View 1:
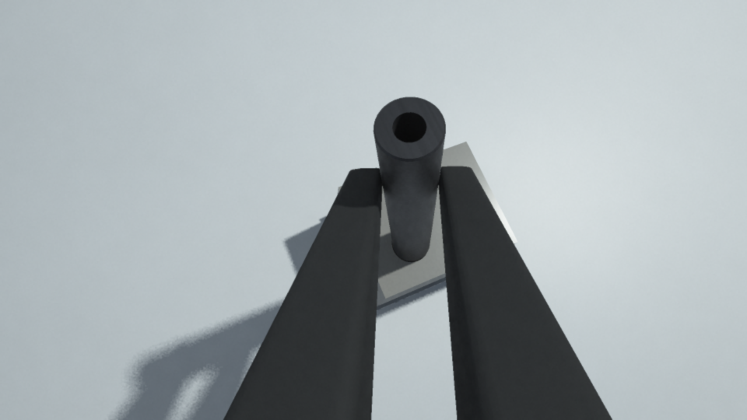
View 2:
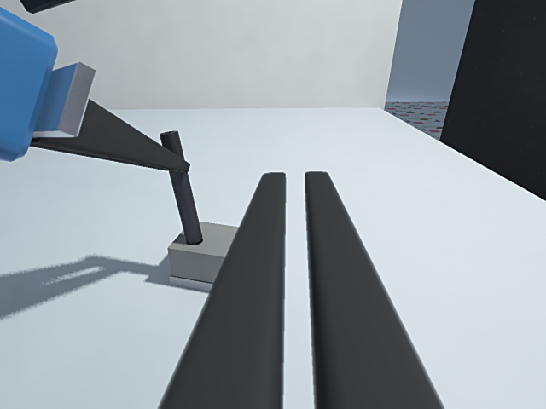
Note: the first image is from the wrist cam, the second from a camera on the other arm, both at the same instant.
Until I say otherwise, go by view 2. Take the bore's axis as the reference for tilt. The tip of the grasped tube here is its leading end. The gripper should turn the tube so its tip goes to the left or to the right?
So the tip goes to the left.

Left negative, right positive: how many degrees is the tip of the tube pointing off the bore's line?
6°

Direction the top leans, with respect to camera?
Away from the camera.

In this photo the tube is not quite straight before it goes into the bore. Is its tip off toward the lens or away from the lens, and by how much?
Toward the lens, 9°
